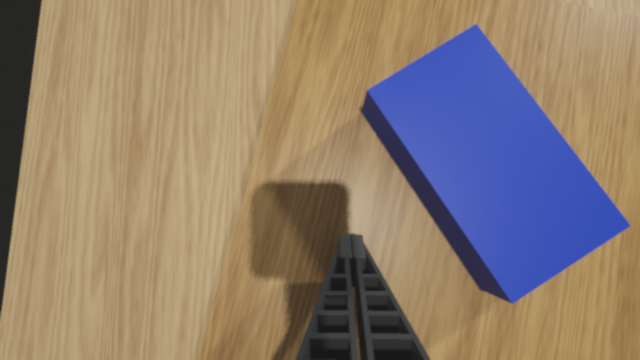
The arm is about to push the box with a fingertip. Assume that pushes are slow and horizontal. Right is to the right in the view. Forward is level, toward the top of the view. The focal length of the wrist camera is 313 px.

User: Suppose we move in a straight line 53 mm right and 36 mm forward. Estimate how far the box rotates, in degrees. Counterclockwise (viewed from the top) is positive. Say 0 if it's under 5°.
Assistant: 0

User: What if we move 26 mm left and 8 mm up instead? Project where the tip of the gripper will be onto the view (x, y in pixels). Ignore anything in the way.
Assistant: (298, 250)

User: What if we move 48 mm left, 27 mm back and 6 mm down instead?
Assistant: (258, 301)

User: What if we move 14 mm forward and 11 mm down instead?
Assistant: (348, 221)
